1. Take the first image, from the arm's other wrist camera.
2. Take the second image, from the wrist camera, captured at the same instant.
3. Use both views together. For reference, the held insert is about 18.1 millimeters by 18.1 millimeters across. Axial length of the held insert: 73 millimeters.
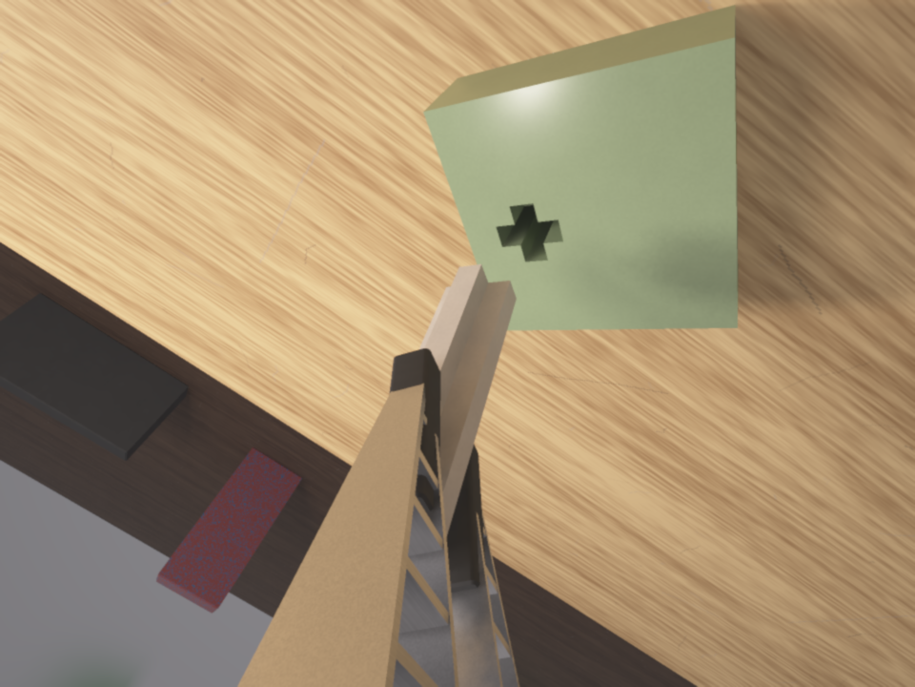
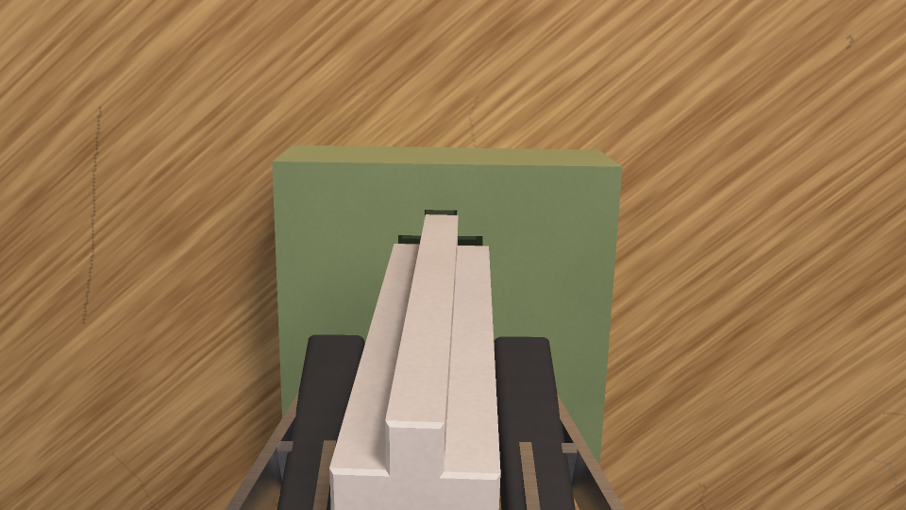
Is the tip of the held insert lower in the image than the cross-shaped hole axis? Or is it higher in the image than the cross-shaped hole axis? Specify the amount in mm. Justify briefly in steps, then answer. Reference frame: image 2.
Tip at [441, 259], cross-shaped hole at [440, 251]
Gap along the axis ≈ 27.3 mm
Pushed straight in, it lands at [440, 225]
Its miss has a component of 25.4 px up in the image
Scale that way ≈ 4.28 px/mm
Offset = 25.4 / 4.28 = 5.9 mm
So: 5.9 mm higher
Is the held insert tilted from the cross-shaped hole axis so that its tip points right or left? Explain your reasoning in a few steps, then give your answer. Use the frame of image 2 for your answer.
Tip at [441, 259]
50 mm back along its center line: [426, 389]
If it were straight, that would be at [444, 363]
The difference has a component of 18.5 px left
At about 7.54 px/mm, that's 18.5 / 7.54 = 2.5 mm
Its tail end leans asin(2.5 / 50) = 3° that way, so its tip points right
So: right
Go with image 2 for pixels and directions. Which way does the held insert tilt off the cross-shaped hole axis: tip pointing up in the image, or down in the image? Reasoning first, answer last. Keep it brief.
Tip at [441, 259]
50 mm back along its center line: [426, 389]
If it were straight, that would be at [444, 363]
The difference has a component of 26.2 px down in the image
At about 6.96 px/mm, that's 26.2 / 6.96 = 3.8 mm
Its tail end leans asin(3.8 / 50) = 4° that way, so its tip points up in the image
So: up
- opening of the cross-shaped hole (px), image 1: [529, 234]
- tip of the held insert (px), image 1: [481, 291]
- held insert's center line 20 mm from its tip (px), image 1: [461, 344]
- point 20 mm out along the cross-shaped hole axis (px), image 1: [509, 273]
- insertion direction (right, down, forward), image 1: [0.35, -0.66, 0.66]
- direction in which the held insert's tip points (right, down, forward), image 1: [0.27, -0.70, 0.67]
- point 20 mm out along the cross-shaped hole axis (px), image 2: [441, 277]
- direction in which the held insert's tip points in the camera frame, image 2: [0.03, -0.33, 0.94]
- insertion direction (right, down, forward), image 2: [-0.02, -0.26, 0.97]
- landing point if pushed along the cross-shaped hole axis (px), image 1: [510, 236]
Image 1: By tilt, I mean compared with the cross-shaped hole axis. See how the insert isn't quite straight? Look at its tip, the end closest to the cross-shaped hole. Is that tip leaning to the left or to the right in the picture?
Left
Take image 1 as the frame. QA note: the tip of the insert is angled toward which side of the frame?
Left
